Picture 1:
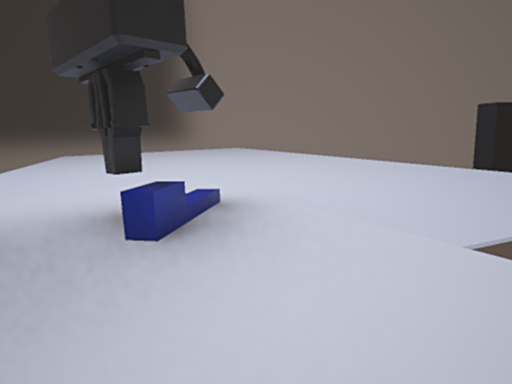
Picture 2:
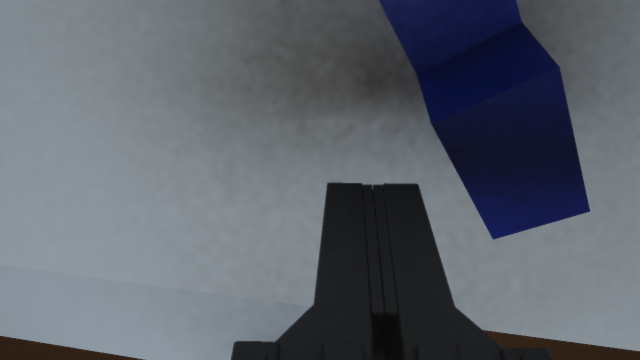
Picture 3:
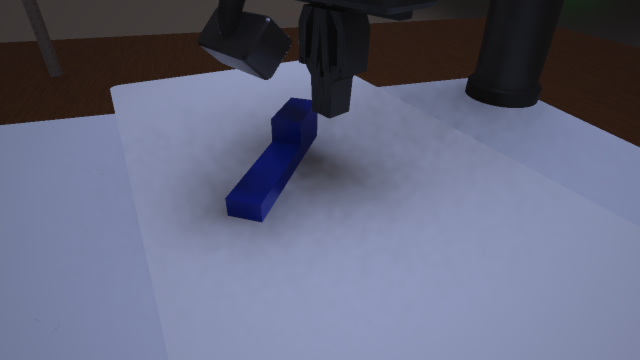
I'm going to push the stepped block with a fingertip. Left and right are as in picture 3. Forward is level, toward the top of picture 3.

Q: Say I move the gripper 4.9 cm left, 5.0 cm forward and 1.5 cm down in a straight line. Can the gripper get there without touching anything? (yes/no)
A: no
